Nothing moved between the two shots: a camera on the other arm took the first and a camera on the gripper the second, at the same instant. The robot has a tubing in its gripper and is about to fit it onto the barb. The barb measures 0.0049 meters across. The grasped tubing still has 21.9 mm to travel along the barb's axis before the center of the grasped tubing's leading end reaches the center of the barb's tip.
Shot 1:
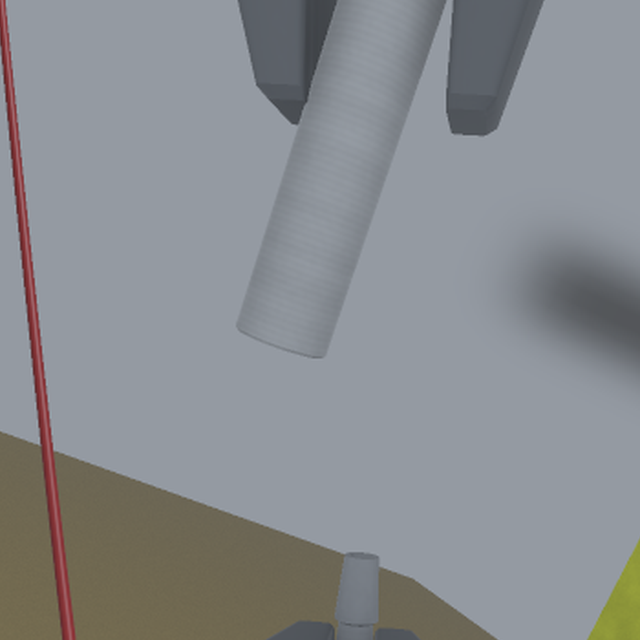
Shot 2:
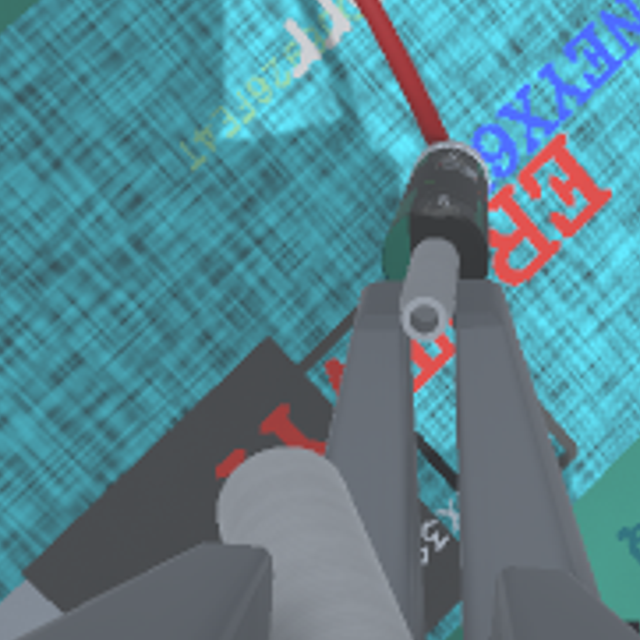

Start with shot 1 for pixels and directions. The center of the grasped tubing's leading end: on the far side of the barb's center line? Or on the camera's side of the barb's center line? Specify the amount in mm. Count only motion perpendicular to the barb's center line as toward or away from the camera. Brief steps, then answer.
Leading end at (280, 343), barb at (361, 555)
Gap along the axis ≈ 21.9 mm
Pushed straight on, it lands at (262, 563)
Its miss has a component of 14.9 px towards the camera
Scale that way ≈ 1.9 px/mm
Offset = 14.9 / 1.9 = 7.8 mm
Final answer: 7.8 mm to the camera's side
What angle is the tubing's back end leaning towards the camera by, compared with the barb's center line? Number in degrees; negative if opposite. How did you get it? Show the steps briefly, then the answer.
If it were straight, the tubing would be seen about 93° from end-on
It's seen about 83° from end-on
Its back end leans 93 - 83 = 10° towards the camera, so its leading end points away from the camera
Final answer: 10
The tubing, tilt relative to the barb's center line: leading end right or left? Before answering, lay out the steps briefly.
Leading end at (280, 343)
30 mm back along its center line: (382, 30)
If it were straight, that would be at (305, 27)
The difference has a component of 78.3 px right
At about 10.83 px/mm, that's 78.3 / 10.83 = 7.2 mm
Its back end leans asin(7.2 / 30) = 14° that way, so its leading end points left
Final answer: Left
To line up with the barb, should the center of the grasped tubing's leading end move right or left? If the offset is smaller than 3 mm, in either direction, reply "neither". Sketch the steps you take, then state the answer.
Leading end at (280, 343), barb at (361, 555)
Gap along the axis ≈ 21.9 mm
Pushed straight on, it lands at (262, 563)
Its miss has a component of 97.8 px left
Scale that way ≈ 9.58 px/mm
Offset = 97.8 / 9.58 = 10.2 mm
Final answer: Right
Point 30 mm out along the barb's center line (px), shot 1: (386, 280)
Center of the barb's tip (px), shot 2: (424, 319)
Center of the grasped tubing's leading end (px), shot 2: (282, 506)
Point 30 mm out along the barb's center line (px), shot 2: (407, 410)
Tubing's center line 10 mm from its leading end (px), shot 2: (304, 571)
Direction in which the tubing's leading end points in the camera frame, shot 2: [-0.25, -0.26, 0.93]
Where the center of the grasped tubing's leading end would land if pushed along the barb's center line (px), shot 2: (314, 425)
